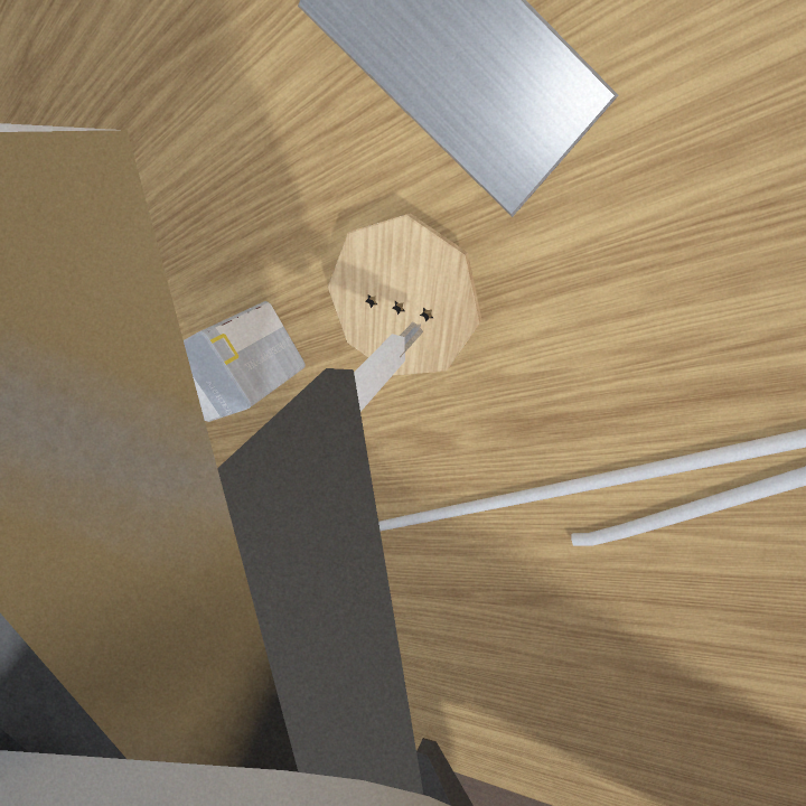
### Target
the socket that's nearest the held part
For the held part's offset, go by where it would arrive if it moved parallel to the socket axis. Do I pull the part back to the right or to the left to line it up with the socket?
left
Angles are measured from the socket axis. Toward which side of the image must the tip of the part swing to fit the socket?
Left
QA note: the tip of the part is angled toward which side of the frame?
Right
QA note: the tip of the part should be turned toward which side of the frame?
Left
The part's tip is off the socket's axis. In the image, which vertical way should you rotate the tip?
Down
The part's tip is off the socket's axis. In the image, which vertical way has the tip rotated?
Up
